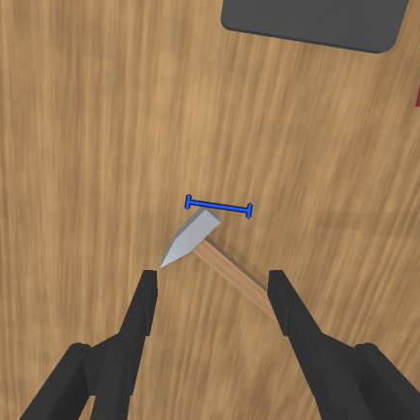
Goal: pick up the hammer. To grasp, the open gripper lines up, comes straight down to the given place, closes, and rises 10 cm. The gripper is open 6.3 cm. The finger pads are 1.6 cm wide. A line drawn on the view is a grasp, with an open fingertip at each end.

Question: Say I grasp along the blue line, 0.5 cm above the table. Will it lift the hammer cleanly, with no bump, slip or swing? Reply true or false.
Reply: false
